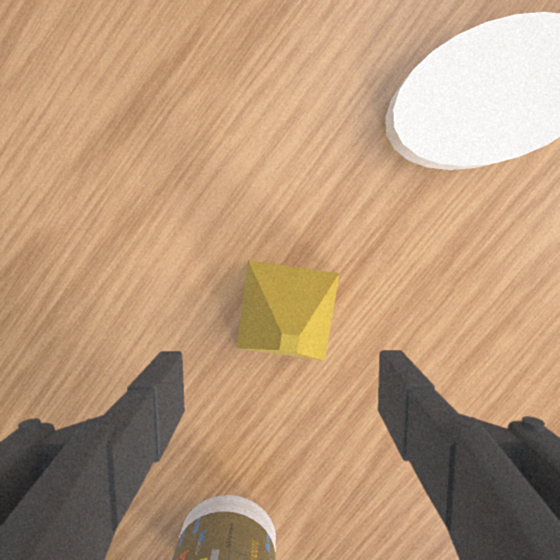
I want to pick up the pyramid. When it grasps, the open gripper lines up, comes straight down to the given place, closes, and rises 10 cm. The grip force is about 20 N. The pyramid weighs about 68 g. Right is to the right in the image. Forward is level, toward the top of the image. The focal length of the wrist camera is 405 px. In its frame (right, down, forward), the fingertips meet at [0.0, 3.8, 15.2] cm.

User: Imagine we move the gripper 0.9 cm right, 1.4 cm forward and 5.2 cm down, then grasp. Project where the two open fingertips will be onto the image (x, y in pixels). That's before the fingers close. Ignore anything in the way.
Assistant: [225, 315] and [371, 314]

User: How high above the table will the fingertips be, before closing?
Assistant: 4.3 cm

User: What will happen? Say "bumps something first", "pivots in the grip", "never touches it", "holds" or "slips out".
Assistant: holds
